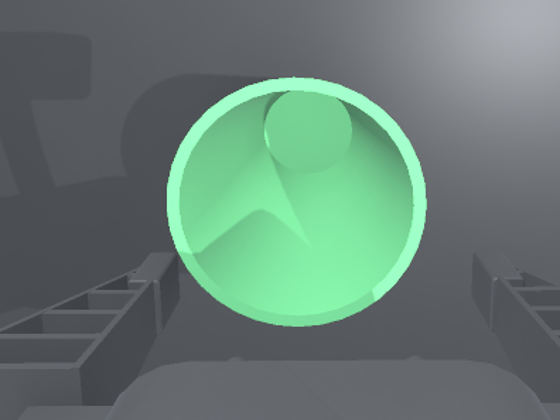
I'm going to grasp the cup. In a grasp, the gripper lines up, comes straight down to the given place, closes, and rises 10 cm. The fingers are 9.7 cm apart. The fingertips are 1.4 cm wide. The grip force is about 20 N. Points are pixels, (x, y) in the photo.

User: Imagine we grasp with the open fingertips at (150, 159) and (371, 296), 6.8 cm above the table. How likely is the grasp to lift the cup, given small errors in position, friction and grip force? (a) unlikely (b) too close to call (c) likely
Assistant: b
